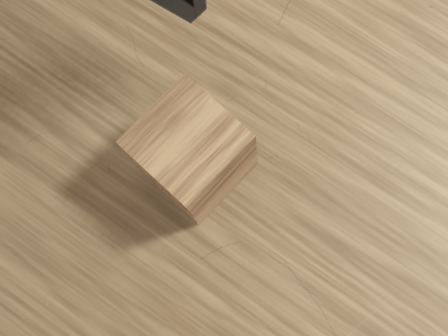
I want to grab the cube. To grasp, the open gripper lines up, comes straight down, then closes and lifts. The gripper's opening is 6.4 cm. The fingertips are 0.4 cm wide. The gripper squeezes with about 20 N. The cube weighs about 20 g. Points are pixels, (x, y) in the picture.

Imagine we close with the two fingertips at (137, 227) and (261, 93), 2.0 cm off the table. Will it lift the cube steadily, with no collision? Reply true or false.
true
